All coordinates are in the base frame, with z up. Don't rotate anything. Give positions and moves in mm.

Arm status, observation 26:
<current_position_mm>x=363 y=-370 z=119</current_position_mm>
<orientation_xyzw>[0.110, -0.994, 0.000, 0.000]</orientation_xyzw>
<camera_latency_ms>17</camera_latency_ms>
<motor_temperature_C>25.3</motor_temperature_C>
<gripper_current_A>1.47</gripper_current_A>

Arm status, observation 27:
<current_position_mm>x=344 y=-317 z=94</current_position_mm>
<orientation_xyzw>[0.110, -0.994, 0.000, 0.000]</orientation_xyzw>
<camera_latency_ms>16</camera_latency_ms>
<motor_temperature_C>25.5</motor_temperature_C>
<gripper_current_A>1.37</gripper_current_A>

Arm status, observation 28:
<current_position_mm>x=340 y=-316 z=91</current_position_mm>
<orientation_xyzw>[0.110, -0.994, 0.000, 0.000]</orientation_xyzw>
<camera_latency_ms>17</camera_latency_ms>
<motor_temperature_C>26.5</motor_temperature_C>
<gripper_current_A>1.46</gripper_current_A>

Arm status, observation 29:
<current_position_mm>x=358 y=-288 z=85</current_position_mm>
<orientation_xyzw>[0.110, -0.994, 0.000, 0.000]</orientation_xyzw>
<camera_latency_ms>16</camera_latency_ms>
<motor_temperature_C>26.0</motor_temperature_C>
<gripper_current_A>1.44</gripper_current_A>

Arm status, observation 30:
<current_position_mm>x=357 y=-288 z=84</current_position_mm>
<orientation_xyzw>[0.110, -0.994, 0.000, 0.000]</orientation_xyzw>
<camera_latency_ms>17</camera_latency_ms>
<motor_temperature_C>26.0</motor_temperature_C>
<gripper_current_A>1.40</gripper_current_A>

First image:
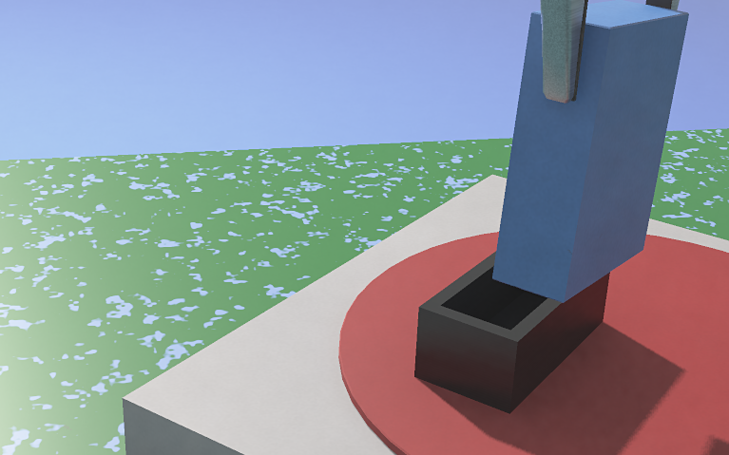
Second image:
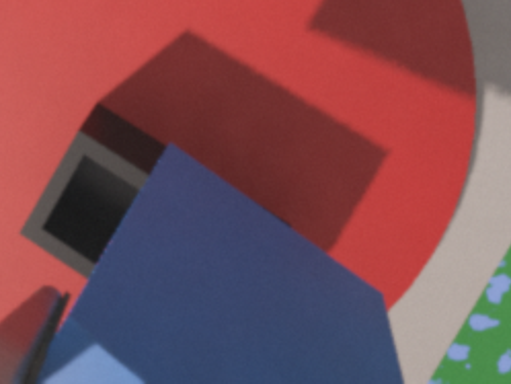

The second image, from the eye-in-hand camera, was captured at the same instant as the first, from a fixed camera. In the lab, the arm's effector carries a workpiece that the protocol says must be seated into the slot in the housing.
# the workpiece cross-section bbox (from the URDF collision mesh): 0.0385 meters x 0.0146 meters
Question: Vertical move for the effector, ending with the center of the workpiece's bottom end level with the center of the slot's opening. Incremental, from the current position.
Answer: x=0 y=0 z=-13
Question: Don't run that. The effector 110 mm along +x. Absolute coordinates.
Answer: x=467 y=-288 z=84
